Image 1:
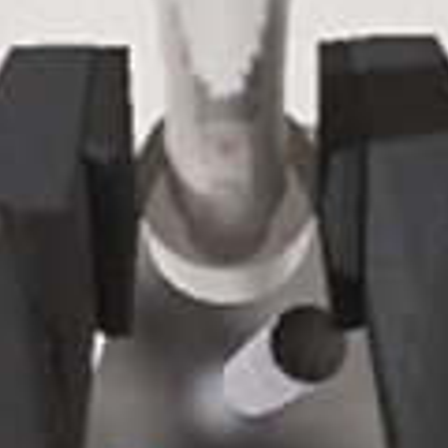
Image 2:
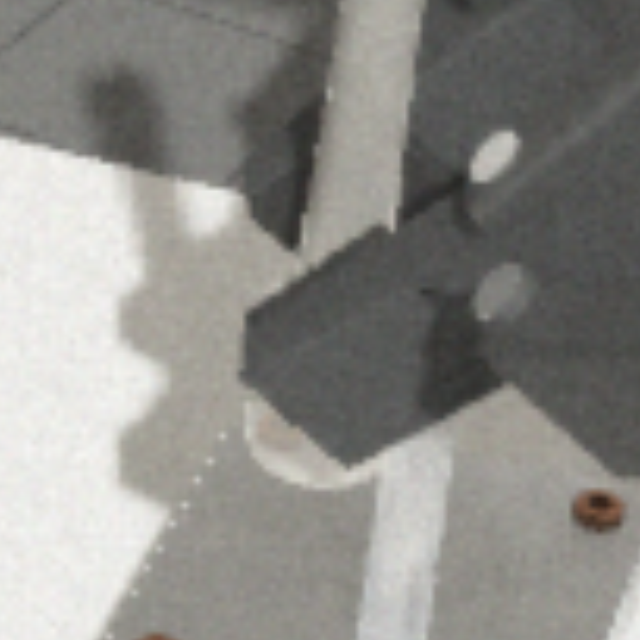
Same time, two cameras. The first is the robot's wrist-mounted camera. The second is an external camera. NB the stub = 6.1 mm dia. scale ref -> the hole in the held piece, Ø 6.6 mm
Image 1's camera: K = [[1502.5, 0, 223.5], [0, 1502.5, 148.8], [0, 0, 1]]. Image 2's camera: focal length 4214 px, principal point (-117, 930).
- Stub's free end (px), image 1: (308, 343)
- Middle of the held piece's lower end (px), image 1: (228, 221)
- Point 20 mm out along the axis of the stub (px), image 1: (368, 301)
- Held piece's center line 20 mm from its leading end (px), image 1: (226, 154)
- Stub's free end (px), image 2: (424, 416)
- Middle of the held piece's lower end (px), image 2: (319, 439)
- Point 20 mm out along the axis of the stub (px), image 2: (453, 216)
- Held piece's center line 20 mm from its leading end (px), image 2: (344, 258)
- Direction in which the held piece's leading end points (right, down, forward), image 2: [-0.03, 0.65, 0.76]
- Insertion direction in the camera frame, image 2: [-0.04, 0.75, 0.66]
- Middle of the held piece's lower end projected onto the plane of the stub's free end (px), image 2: (317, 449)
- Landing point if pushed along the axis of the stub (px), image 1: (226, 224)
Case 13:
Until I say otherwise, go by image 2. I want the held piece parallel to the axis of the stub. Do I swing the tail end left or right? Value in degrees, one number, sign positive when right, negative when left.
-1
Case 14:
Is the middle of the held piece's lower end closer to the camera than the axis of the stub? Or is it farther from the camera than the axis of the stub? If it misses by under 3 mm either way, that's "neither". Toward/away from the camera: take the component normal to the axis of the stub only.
Closer
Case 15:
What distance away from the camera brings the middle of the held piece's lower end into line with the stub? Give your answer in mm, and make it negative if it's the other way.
+7
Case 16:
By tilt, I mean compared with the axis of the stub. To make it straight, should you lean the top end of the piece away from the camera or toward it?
away
